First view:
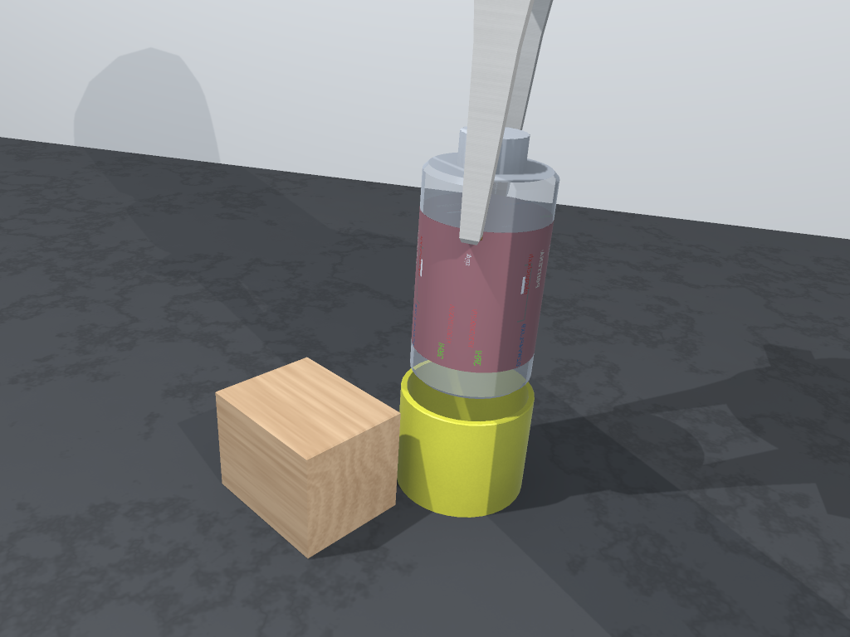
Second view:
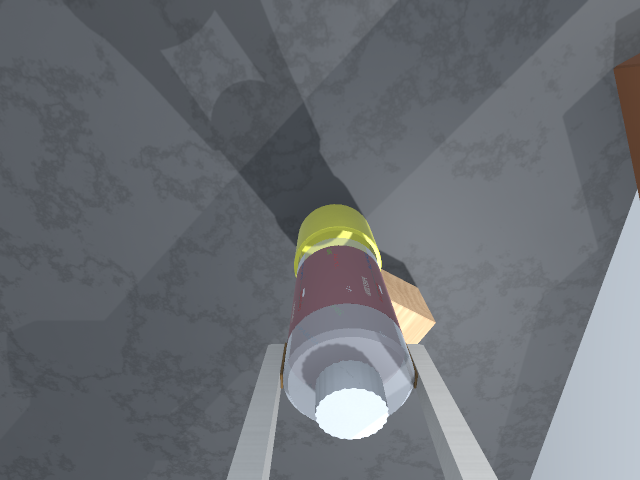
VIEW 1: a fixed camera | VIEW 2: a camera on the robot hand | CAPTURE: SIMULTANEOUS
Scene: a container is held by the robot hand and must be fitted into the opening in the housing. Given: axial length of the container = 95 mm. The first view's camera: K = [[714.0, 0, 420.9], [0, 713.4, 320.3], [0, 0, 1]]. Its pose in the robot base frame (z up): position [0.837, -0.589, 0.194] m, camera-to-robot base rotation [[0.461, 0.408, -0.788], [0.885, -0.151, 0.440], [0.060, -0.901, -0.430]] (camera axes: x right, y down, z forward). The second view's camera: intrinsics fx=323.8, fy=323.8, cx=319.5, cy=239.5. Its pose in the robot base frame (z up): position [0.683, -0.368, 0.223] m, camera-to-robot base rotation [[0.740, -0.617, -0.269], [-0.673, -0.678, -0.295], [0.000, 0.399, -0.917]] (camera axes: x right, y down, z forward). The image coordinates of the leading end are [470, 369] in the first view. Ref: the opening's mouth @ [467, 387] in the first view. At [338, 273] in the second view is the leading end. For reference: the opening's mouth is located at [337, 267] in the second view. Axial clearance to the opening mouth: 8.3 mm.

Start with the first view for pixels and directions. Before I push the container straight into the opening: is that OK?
Yes. It's lined up and straight, so push it straight in.
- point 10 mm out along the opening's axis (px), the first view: [469, 366]
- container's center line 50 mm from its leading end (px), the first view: [482, 253]
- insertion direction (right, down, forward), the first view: [-0.06, 0.90, 0.43]
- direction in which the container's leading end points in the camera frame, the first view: [-0.06, 0.90, 0.43]
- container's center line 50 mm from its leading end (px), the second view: [343, 327]
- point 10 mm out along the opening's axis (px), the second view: [338, 275]
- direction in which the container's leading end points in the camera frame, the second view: [0.00, -0.40, 0.92]
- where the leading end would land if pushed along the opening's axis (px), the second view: [337, 267]
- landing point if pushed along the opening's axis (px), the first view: [468, 387]
